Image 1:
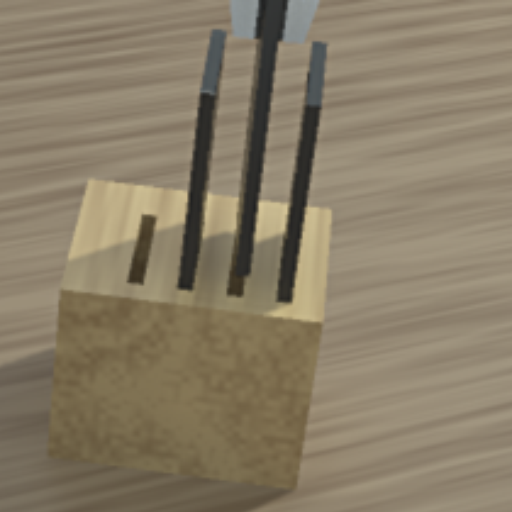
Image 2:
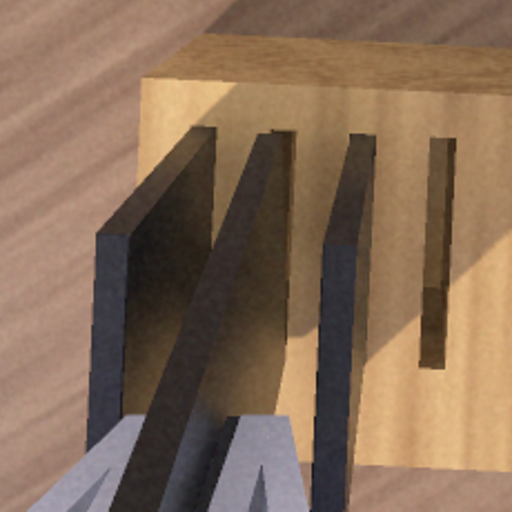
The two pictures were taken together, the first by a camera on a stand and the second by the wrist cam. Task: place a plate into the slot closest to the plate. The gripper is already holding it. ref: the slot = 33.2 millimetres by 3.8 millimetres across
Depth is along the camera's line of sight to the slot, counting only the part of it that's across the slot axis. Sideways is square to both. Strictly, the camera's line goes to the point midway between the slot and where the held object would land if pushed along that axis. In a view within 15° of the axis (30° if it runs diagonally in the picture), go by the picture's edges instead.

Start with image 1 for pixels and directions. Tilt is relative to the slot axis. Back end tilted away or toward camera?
away
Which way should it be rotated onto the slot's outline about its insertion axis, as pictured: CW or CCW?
CW
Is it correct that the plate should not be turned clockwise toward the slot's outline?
No
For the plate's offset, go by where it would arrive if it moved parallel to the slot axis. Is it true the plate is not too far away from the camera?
Yes
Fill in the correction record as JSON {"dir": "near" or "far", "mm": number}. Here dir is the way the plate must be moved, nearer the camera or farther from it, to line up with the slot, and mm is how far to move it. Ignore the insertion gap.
{"dir": "far", "mm": 1.1}
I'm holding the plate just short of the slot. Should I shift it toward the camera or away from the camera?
I should shift it away from the camera.
